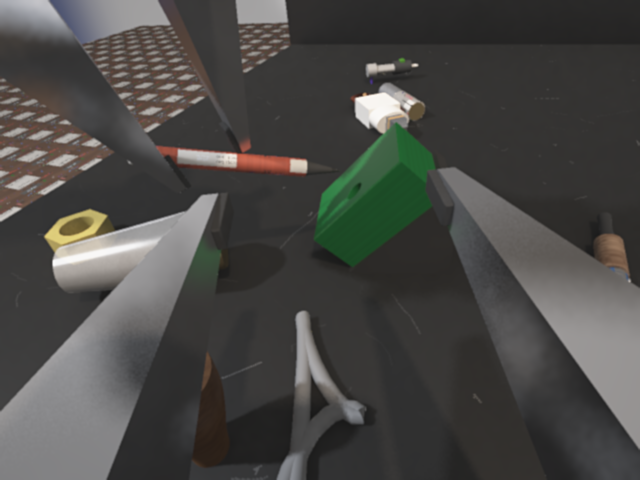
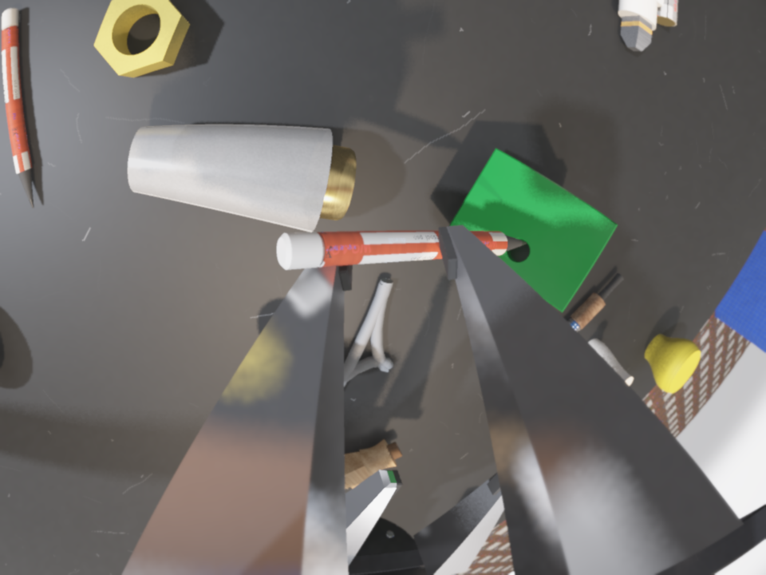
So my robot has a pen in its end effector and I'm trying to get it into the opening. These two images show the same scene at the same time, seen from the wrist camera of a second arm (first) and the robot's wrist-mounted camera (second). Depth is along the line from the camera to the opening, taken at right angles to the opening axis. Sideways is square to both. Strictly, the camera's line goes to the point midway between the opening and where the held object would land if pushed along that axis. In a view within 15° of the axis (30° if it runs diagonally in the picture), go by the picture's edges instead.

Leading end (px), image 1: [339, 170]
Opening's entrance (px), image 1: [354, 191]
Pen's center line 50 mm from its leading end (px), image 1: [239, 162]
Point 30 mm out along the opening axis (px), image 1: [308, 154]
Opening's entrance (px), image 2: [518, 250]
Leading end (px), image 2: [525, 242]
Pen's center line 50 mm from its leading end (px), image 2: [433, 244]
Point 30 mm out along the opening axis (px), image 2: [514, 248]
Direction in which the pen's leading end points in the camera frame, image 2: [0.82, -0.10, 0.57]
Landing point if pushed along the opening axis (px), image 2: [526, 244]
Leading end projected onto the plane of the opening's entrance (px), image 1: [356, 184]
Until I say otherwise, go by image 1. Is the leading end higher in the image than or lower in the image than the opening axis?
Higher
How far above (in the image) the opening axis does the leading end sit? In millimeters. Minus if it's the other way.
3.3
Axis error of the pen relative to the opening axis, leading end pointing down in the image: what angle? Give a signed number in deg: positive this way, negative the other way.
-31.2
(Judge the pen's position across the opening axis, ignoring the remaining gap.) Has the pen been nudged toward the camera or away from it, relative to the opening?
Away from it
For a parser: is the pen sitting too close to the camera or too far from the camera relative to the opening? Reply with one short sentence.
It is too far from the camera.
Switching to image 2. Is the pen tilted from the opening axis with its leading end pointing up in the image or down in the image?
Up
